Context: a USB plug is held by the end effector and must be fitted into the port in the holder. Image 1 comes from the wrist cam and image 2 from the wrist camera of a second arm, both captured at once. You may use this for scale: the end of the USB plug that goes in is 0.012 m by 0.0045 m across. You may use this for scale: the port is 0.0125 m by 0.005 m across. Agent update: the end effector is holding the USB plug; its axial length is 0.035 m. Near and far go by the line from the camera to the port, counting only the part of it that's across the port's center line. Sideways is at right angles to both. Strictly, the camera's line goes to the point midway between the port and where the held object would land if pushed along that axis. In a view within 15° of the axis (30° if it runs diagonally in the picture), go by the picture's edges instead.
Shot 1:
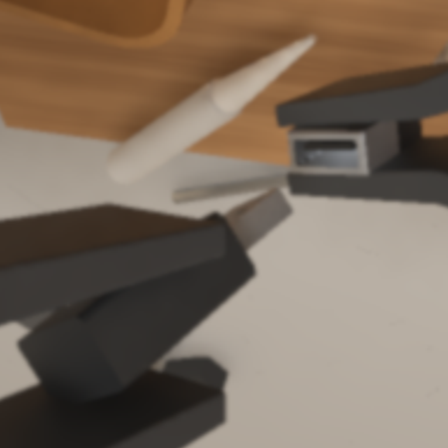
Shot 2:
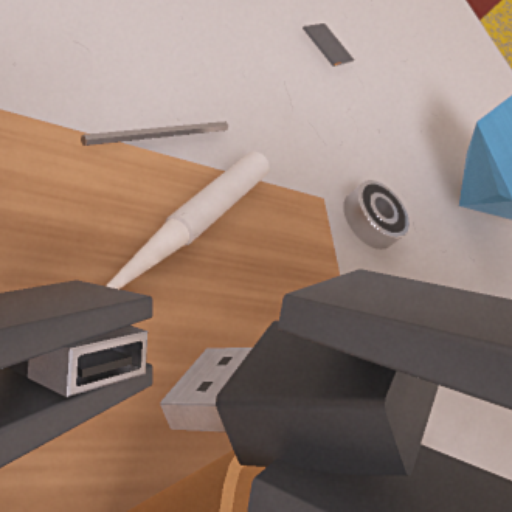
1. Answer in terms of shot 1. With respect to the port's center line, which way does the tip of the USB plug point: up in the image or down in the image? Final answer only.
up

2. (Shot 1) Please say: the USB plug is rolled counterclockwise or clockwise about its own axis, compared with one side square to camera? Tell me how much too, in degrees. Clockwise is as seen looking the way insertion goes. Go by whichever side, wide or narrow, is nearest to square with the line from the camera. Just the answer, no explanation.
9° clockwise

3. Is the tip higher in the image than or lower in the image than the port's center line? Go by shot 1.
lower

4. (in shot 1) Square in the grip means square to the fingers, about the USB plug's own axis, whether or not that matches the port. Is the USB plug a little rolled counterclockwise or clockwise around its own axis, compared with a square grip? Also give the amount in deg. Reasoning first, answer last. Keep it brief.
Across its tip, its midline runs from (255,196) to (271,222)
Square in the fingers, that would run from (259,196) to (266,222)
So it's rolled about 24° counterclockwise
So: 24° counterclockwise

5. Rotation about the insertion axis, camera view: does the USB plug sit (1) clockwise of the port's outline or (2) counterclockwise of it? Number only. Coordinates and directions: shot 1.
2

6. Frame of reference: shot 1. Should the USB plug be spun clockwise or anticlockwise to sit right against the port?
clockwise

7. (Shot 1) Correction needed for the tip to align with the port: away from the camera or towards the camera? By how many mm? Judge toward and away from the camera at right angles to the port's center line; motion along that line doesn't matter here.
0.5 mm away

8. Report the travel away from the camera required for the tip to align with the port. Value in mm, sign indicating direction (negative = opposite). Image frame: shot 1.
0.5

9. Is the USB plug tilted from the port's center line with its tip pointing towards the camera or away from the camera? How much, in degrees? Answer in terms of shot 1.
14° towards

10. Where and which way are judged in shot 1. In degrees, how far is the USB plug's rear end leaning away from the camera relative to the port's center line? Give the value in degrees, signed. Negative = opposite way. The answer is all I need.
14
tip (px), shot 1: (263,209)
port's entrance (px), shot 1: (325,153)
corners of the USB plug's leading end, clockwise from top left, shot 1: (232,207), (279,185), (295,211), (247,232)
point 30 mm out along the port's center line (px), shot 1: (219,216)
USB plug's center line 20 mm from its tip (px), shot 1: (162,289)
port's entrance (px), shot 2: (110,362)
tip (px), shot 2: (189,386)
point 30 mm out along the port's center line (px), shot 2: (235,412)
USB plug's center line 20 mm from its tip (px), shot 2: (307,388)
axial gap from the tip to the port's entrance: 21.8 mm
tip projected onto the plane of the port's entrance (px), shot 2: (103,353)
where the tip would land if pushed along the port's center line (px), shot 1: (334,164)

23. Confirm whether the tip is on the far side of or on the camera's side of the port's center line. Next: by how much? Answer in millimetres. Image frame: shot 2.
2.3 mm to the camera's side

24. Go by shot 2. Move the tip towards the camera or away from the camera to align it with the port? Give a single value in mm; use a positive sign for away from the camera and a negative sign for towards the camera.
2.3
